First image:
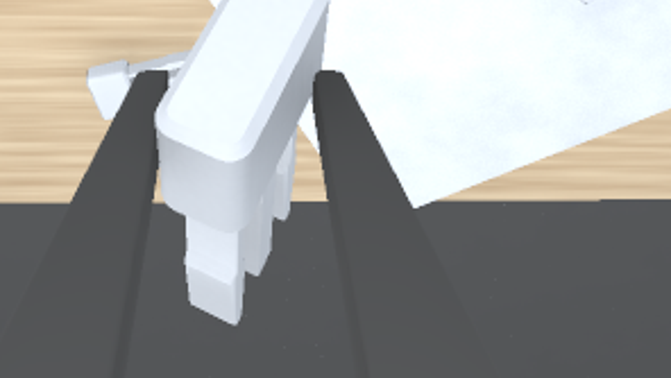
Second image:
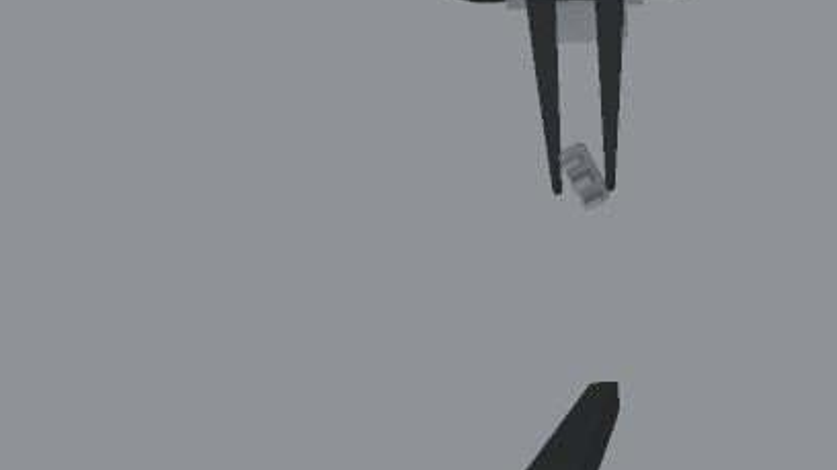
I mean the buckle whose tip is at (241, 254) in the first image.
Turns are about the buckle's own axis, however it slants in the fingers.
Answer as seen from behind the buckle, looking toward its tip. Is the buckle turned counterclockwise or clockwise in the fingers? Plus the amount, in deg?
clockwise, 25.3°
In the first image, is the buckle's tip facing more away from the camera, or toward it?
away
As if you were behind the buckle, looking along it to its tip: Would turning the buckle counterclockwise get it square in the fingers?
yes
